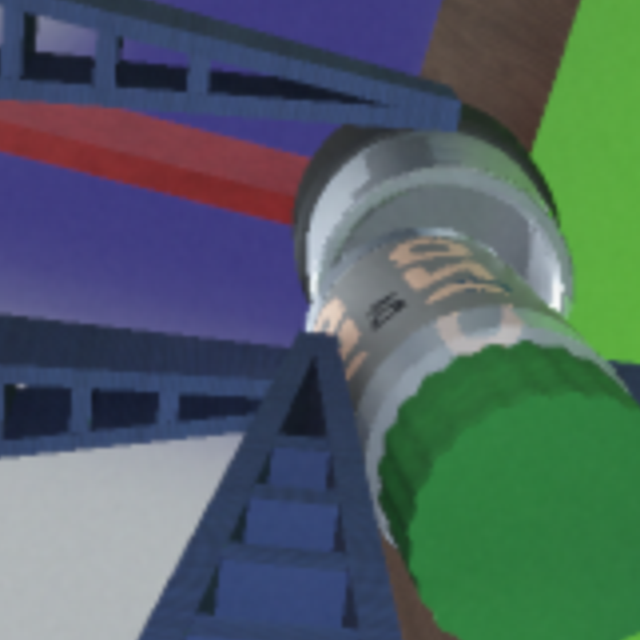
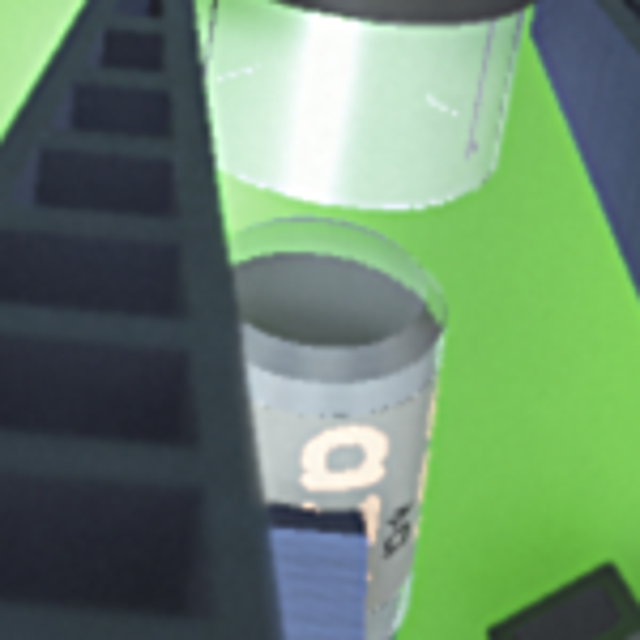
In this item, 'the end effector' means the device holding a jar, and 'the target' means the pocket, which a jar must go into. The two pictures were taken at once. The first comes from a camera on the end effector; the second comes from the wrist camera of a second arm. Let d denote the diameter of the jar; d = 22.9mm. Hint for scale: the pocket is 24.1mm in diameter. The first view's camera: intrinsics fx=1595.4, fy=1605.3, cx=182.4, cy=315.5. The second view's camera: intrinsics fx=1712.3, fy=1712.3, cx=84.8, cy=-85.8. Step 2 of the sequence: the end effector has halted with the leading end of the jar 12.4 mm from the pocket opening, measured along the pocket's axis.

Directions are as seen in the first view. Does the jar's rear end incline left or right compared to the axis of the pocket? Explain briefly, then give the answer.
Leading end at [412, 331]
30 mm back along its center line: [487, 437]
If it were straight, that would be at [446, 457]
The difference has a component of 44.9 px right
At about 11.96 px/mm, that's 44.9 / 11.96 = 3.8 mm
Its rear end leans asin(3.8 / 30) = 7° that way, so its leading end points left
So: right
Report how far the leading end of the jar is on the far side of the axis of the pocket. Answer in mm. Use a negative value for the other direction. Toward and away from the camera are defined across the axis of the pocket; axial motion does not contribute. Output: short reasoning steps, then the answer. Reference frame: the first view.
The first view: leading end at [412, 331], pocket at [443, 294]
The second view: leading end at [318, 278], pocket at [333, 130]
Let g be the gap along the axis, d the offset away from the first view's camera, and s the offset to the right in the first view
s ≈ -4.2 mm
In the first view it looks 2.6 mm out along the axis: 0.35 g + 0.94 d + 0.03 s = 2.6
In the second view it looks 13.1 mm out along the axis: 0.9 g - 0.1 d - 0.42 s = 13.1
Solving: g = 12.4 mm, d = -1.7 mm
So: -1.7
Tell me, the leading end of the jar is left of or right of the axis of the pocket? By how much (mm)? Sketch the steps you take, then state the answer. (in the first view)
Leading end at [412, 331], pocket at [443, 294]
Gap along the axis ≈ 12.4 mm
Pushed straight in, it lands at [401, 291]
Its miss has a component of 38.7 px left
Scale that way ≈ 9.22 px/mm
Offset = 38.7 / 9.22 = 4.2 mm
So: left, 4.2 mm
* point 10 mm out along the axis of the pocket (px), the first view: [454, 327]
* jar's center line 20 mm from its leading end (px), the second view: [302, 451]
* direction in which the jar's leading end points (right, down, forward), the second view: [0.02, -0.90, -0.43]
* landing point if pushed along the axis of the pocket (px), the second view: [338, 153]
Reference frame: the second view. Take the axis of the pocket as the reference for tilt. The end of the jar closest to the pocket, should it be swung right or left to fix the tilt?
It should be swung right.
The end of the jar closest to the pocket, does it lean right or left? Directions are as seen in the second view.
It leans left.
